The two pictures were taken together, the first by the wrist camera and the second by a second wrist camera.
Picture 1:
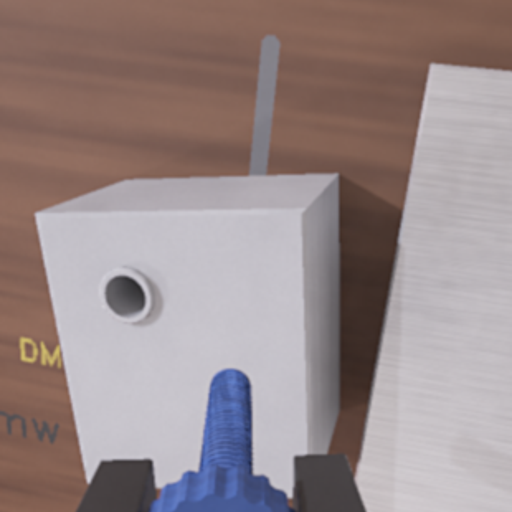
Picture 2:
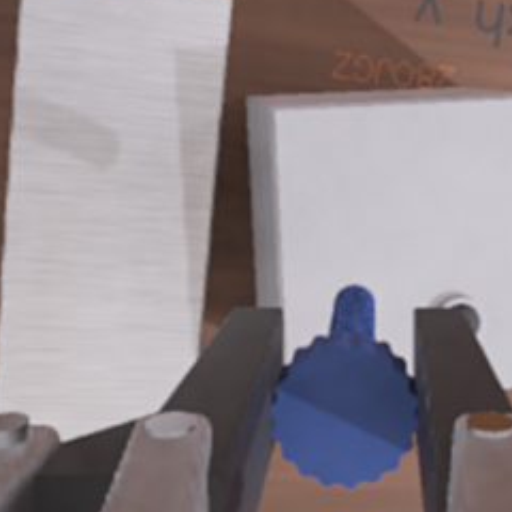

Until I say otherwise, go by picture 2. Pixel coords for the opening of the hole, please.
(460, 324)
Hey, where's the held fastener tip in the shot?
(354, 304)
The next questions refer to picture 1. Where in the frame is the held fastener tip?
(230, 387)
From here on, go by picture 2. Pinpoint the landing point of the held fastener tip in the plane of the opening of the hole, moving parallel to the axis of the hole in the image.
(336, 282)
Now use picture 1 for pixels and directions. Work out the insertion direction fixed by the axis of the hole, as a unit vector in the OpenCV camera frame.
[0.22, -0.45, 0.86]
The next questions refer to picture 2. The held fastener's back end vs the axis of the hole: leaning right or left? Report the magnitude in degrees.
14° left
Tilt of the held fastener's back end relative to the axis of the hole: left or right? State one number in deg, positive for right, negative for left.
-14
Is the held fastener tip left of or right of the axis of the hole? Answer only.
left
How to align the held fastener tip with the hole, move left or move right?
right
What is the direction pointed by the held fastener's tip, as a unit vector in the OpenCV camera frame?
[0.00, -0.14, 0.99]
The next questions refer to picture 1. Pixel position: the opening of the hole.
(125, 297)
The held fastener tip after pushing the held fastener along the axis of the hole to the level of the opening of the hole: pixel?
(252, 353)
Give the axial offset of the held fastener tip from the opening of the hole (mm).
17.0
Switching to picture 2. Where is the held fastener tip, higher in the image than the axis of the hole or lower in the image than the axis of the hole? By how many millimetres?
10.7 mm higher
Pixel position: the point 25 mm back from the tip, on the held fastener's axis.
(350, 348)
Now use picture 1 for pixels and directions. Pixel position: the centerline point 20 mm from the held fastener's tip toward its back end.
(227, 437)
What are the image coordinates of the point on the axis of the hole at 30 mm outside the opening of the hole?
(55, 348)
